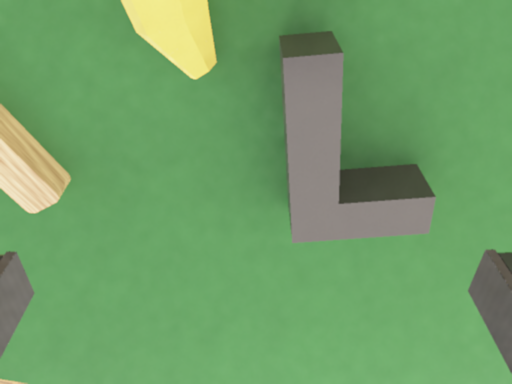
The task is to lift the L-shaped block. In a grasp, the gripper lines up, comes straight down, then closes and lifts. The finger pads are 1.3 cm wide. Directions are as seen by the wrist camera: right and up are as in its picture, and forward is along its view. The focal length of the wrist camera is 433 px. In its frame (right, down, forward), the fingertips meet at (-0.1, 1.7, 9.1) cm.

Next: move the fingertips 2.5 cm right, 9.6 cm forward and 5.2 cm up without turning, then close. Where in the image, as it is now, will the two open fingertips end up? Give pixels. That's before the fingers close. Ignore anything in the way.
(203, 110) and (420, 110)

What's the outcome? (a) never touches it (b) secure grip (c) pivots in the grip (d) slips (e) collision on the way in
b

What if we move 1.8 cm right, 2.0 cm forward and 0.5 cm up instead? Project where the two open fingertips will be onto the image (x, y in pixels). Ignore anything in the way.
(138, 236) and (506, 234)

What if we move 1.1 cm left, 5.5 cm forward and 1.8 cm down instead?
(79, 295) and (359, 293)

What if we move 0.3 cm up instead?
(27, 256) and (475, 254)

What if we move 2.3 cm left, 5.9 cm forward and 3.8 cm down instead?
(50, 349) and (323, 348)

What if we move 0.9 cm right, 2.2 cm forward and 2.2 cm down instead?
(104, 339) and (466, 337)
